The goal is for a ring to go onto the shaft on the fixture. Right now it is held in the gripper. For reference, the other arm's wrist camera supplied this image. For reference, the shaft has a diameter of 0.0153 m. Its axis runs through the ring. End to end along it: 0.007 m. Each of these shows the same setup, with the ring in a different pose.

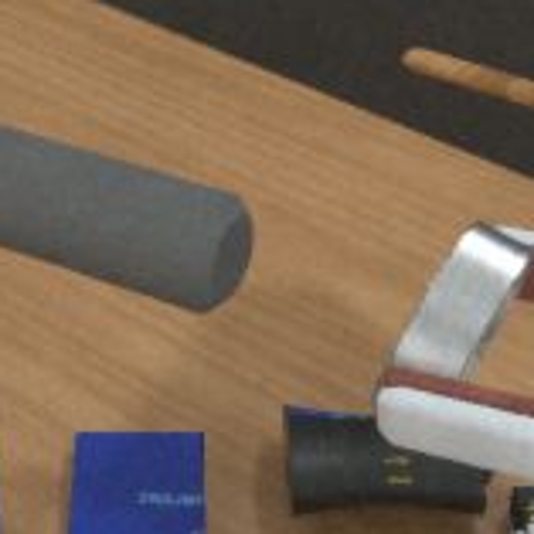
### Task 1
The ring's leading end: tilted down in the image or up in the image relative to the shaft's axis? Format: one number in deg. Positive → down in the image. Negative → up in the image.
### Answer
-11
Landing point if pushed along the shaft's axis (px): (224, 254)

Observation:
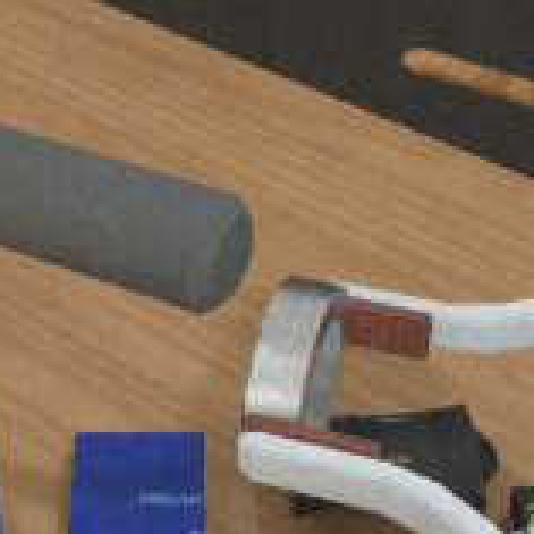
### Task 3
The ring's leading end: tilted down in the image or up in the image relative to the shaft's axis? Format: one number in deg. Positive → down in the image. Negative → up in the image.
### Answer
+6
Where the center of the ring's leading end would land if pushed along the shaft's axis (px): (250, 360)

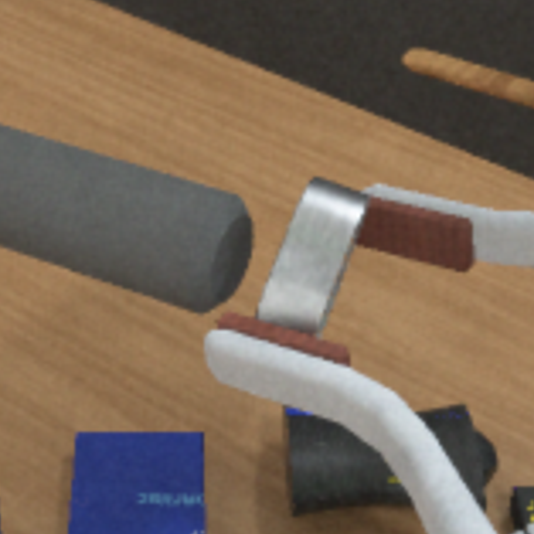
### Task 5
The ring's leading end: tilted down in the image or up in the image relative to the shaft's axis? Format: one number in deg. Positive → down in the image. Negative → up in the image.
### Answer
-3
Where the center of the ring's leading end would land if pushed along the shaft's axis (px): (232, 258)
